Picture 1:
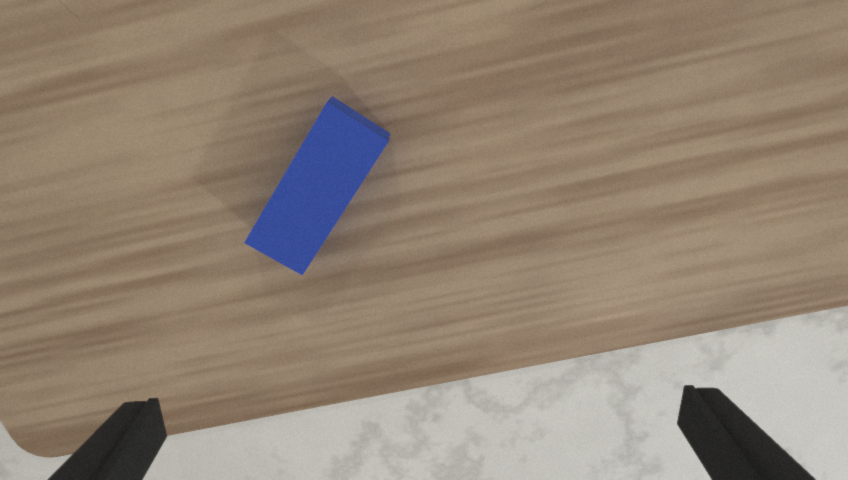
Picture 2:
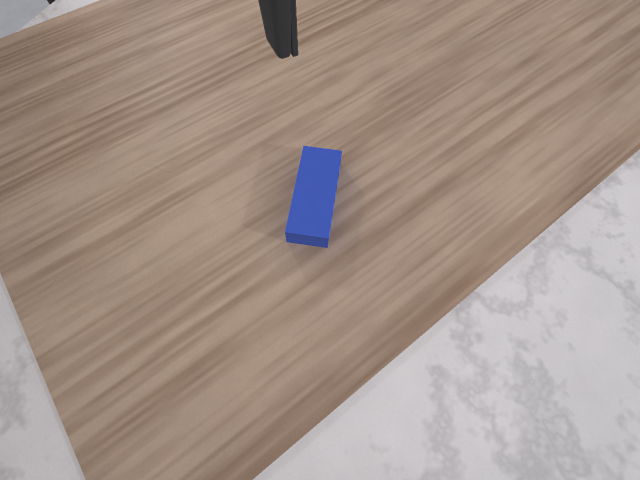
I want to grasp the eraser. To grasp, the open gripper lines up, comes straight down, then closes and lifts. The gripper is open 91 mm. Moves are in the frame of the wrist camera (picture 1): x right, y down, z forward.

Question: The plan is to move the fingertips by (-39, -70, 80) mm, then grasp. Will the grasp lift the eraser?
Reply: No.

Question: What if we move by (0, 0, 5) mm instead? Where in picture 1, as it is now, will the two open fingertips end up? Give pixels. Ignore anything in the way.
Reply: (177, 407) and (666, 395)

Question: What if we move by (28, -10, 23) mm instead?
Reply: (343, 338) and (761, 329)

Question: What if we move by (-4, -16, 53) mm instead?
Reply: (240, 297) and (578, 289)
